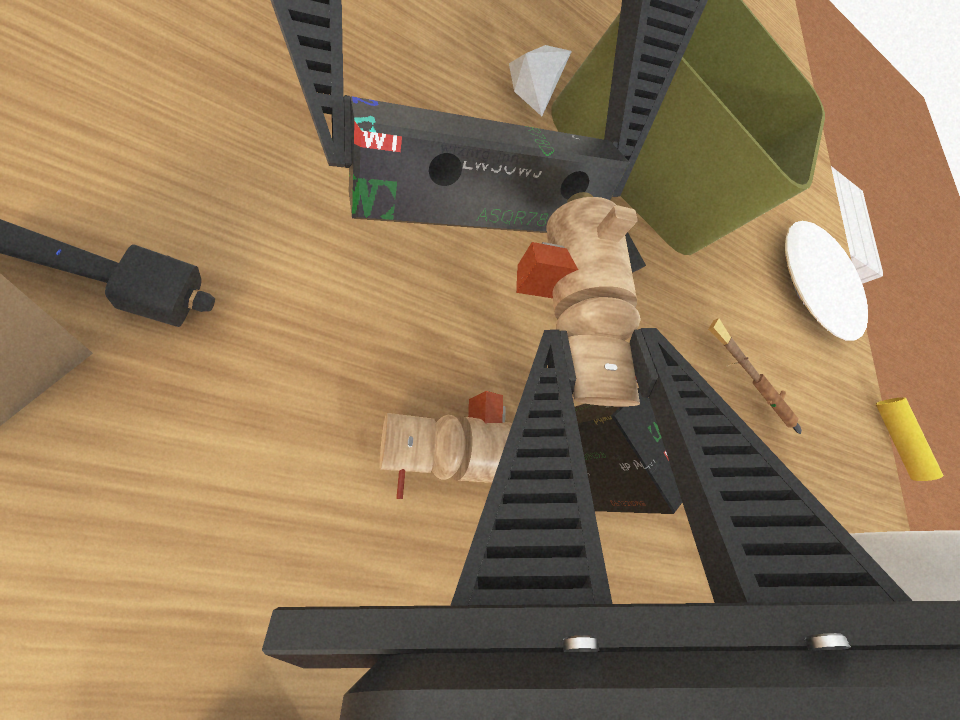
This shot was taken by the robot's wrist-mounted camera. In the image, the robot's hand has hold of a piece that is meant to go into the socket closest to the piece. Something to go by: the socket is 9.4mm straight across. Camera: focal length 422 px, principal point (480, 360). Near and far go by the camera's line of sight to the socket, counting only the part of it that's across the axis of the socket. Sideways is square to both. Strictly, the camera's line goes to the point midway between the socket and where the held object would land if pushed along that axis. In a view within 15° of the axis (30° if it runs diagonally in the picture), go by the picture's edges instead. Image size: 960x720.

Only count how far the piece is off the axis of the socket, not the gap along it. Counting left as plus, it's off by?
1 mm
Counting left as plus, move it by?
-1 mm
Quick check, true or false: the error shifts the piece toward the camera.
False
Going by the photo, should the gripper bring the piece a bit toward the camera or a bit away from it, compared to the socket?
A bit toward the camera, 1 mm.
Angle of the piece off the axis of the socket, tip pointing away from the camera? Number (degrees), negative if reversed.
-2
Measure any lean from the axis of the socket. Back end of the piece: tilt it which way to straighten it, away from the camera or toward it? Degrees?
Toward the camera, 2°
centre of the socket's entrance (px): (574, 185)
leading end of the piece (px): (580, 202)
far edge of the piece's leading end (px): (586, 210)
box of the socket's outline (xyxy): [560, 171, 589, 199]
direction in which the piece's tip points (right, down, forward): [-0.01, -0.92, 0.40]
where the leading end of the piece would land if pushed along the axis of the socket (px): (572, 191)
